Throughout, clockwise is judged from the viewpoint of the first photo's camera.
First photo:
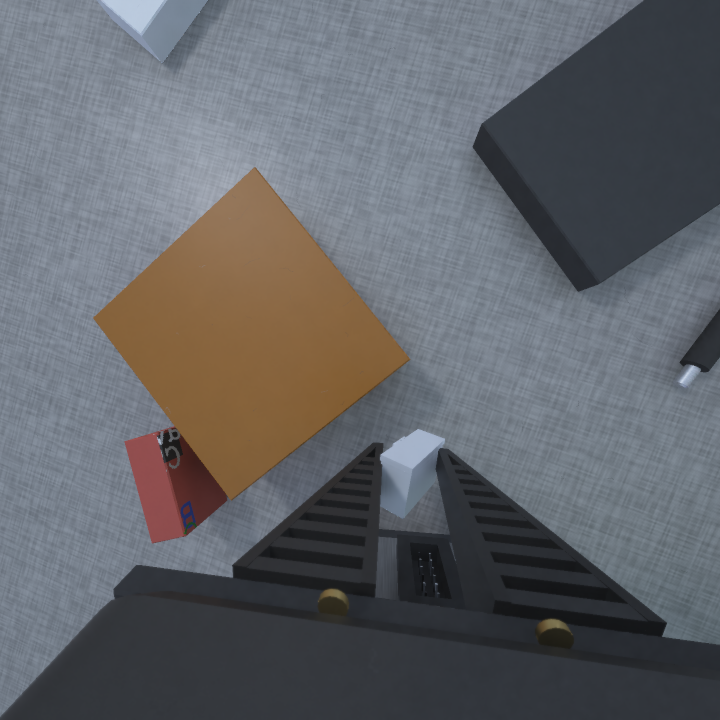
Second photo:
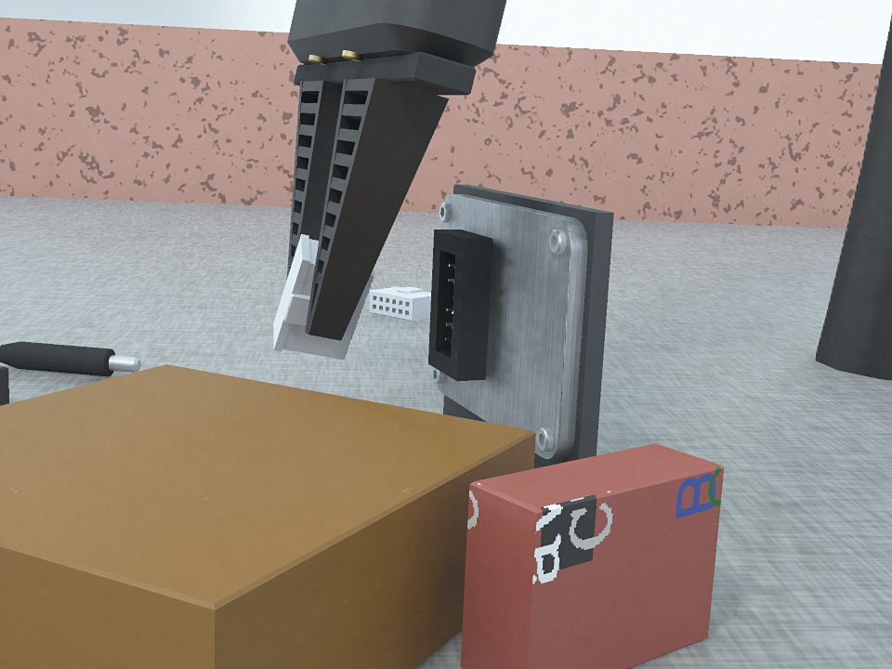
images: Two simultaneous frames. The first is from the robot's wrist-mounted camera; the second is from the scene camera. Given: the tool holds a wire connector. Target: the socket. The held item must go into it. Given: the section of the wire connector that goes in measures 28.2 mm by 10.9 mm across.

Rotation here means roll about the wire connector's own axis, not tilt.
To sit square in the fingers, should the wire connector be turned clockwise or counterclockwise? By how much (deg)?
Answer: 29° counterclockwise

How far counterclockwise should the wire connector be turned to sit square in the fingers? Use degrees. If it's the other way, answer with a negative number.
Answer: 29
